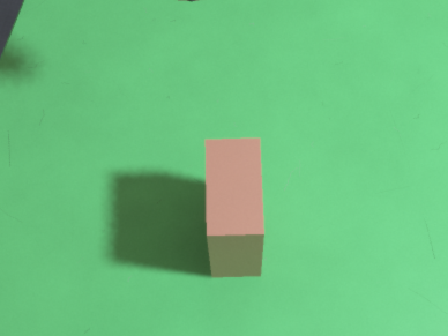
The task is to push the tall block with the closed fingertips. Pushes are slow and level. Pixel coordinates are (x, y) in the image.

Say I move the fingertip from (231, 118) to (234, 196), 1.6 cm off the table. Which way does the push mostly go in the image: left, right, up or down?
down

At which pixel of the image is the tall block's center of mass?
(234, 211)

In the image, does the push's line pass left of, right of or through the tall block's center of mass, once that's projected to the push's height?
Through it

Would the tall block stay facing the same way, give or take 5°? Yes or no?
Yes
